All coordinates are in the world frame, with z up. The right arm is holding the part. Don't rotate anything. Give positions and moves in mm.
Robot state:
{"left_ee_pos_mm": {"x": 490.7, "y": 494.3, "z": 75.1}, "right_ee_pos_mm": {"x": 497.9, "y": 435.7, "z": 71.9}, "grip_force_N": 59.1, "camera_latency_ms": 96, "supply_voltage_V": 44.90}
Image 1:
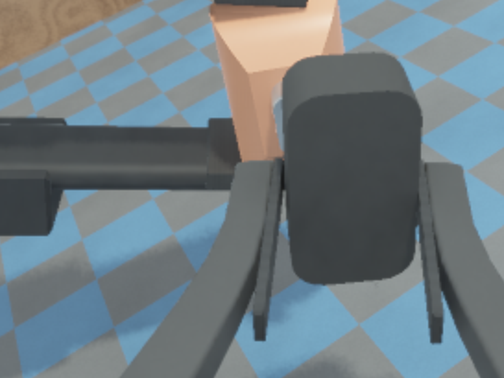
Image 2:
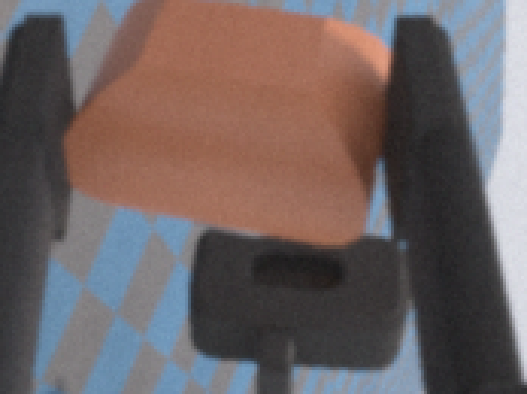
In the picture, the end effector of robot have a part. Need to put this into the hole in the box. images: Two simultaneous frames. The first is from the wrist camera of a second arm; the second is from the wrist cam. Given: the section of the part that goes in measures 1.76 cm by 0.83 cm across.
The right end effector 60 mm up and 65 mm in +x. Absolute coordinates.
{"x": 562.9, "y": 435.7, "z": 131.9}
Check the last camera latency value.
96 ms
